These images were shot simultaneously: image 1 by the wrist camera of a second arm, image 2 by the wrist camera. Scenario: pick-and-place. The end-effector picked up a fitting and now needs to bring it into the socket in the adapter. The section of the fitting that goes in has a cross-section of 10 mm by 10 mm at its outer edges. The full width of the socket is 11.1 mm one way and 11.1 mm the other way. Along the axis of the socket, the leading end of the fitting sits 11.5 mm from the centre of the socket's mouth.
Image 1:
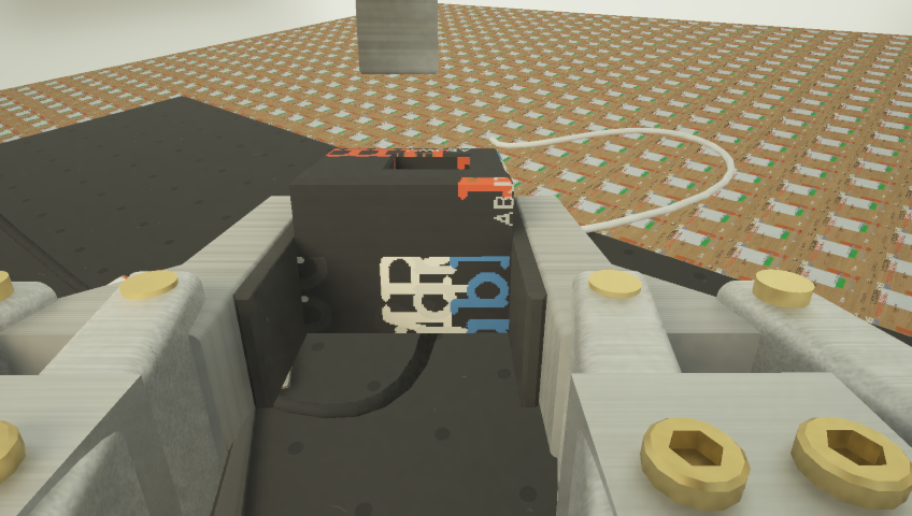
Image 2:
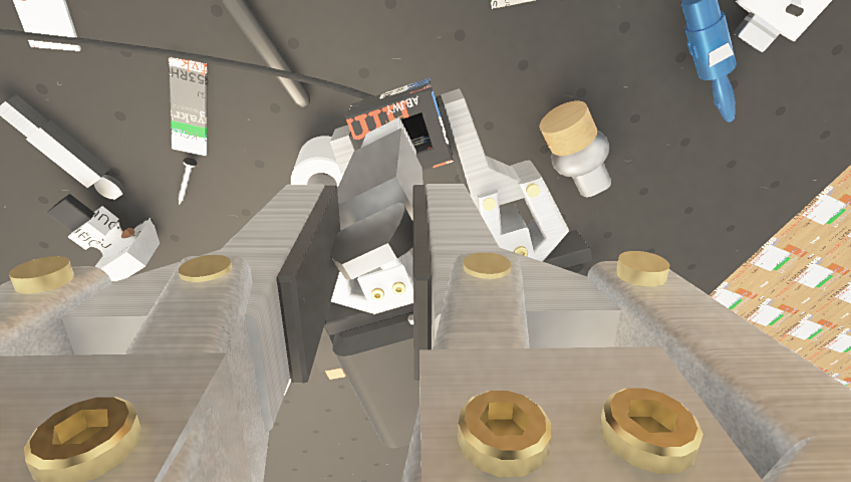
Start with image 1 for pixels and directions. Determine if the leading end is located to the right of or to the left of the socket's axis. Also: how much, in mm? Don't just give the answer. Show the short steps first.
Leading end at (397, 73), socket at (430, 160)
Gap along the axis ≈ 11.5 mm
Pushed straight in, it lands at (400, 157)
Its miss has a component of 29.8 px to the left
Scale that way ≈ 7.08 px/mm
Offset = 29.8 / 7.08 = 4.2 mm
=> 4.2 mm left
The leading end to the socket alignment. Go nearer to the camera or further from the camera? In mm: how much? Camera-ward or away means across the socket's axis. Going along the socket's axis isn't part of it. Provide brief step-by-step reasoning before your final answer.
Image 1: leading end at (397, 73), socket at (430, 160)
Image 2: leading end at (391, 141), socket at (409, 136)
Let g be the gap along the axis, d the offset away from image 1's camera, and s the offset to the right in image 1
s ≈ -4.2 mm
In image 1 it looks 11.8 mm out along the axis: 0.98 g + 0.18 d + 0.01 s = 11.8
In image 2 it looks 1.5 mm out along the axis: 0.22 g - 0.89 d - 0.39 s = 1.5
Solving: g = 11.5 mm, d = 3.0 mm
=> 3.0 mm nearer
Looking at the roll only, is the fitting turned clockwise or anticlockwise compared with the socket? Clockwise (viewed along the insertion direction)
Anticlockwise
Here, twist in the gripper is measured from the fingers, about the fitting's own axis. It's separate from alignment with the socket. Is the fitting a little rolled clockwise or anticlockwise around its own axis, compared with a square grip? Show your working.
Across its leading end, its midline runs from (362, 73) to (432, 73)
Square in the fingers, that would run from (366, 73) to (430, 73)
So it's rolled about 26° anticlockwise
=> Anticlockwise
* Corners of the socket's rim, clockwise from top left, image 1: (395, 154), (469, 154), (471, 168), (385, 168)
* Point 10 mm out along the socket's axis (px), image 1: (429, 85)
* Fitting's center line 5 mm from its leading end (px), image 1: (396, 33)
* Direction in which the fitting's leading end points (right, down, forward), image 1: [0.00, 0.94, 0.33]
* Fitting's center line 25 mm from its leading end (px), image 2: (386, 166)
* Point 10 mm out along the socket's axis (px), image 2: (409, 144)
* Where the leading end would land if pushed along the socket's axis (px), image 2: (392, 132)
